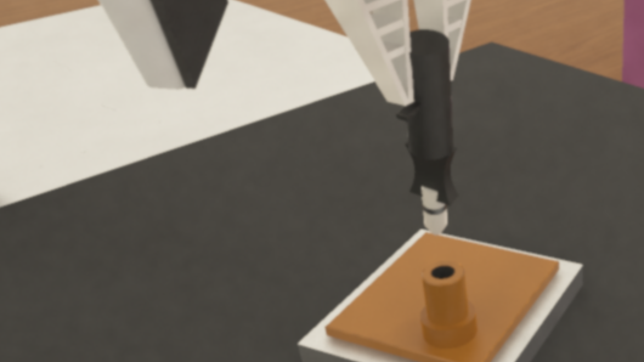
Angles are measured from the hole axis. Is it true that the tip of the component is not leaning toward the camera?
Yes
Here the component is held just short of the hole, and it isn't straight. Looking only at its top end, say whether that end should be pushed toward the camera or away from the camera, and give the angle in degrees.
Away from the camera, 13°
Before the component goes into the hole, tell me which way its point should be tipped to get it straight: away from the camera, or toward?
Toward
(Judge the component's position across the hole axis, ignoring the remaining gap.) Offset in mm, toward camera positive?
1 mm
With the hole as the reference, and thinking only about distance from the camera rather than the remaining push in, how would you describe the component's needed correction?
Further from the camera
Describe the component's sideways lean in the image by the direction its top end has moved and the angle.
Right, 2°
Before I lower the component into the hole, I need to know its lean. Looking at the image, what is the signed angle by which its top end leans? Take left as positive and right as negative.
-2°
